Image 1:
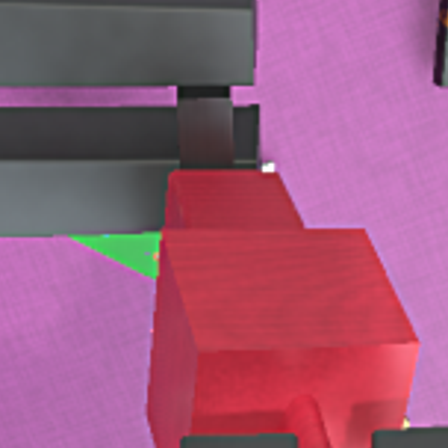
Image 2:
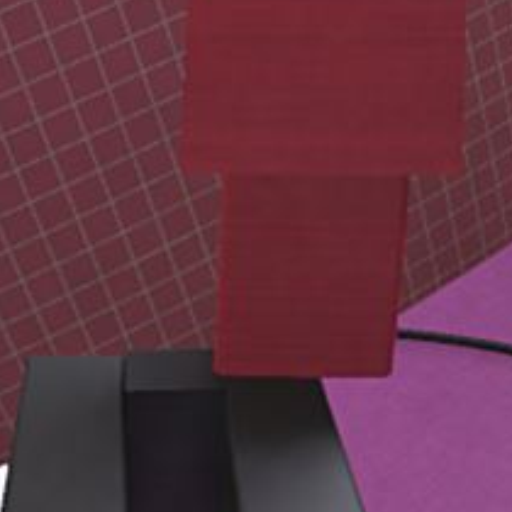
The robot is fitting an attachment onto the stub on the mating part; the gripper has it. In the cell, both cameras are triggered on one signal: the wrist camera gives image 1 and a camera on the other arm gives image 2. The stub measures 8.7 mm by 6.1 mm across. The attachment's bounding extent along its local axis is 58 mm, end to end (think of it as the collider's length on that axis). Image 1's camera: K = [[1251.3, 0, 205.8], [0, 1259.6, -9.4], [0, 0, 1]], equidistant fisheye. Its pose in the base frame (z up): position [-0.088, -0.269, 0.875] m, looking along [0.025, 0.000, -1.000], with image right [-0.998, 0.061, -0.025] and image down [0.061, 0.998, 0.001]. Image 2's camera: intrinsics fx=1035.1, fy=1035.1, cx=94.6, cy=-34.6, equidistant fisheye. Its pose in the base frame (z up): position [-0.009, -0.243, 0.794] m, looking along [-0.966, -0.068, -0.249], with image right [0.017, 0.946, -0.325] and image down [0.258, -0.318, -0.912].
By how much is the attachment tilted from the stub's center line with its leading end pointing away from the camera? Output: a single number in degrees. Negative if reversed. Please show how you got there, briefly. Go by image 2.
Leading end at (300, 346)
20 mm back along its center line: (313, 133)
If it were straight, that would be at (317, 147)
The difference has a component of 17.1 px away from the camera
At about 5.0 px/mm, that's 17.1 / 5.0 = 3.4 mm
Its tail end leans asin(3.4 / 20) = 10° that way, so its leading end points towards the camera
Final answer: -10
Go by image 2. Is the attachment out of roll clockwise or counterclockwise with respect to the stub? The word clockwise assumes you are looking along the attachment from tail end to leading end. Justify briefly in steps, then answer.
Across its leading end, its midline runs from (215, 344) to (384, 347)
Matched to the stub, that would run from (215, 349) to (382, 342)
So it's rolled about 7° clockwise
Final answer: clockwise
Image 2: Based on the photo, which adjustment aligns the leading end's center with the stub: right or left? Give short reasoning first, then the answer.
Leading end at (300, 346), stub at (174, 369)
Gap along the axis ≈ 1.2 mm
Pushed straight on, it lands at (299, 357)
Its miss has a component of 124.0 px right
Scale that way ≈ 11.17 px/mm
Offset = 124.0 / 11.17 = 11.1 mm
Final answer: left
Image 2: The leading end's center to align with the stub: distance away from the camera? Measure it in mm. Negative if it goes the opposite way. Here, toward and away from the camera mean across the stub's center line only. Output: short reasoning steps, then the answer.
Image 2: leading end at (300, 346), stub at (174, 369)
Image 1: leading end at (218, 230), stub at (205, 134)
Let g be the gap along the axis, d the offset away from image 2's camera, and s the offset to the right in image 2
s ≈ 11.1 mm
In image 2 it looks 2.1 mm out along the axis: 0.8 g + 0.6 d - 0.04 s = 2.1
In image 1 it looks 1.6 mm across the axis (right is positive): 1.0 d - 0.1 s = 1.6
Solving: g = 1.1 mm, d = 2.7 mm
Final answer: -2.7
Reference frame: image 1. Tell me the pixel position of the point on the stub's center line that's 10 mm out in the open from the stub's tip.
(205, 175)
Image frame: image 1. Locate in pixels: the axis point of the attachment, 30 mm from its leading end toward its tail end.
(275, 386)
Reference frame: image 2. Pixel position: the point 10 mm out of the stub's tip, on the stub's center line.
(177, 275)
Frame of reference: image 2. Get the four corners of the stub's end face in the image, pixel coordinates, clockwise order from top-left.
(124, 350), (220, 347), (226, 388), (125, 390)
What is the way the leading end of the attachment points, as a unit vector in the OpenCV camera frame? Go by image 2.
[0.00, 1.00, 0.09]
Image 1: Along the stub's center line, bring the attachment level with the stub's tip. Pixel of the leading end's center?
(218, 225)
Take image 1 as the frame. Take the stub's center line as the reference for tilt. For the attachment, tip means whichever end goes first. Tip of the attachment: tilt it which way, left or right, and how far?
10° to the right
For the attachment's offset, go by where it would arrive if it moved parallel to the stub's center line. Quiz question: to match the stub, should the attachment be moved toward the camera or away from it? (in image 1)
Toward it
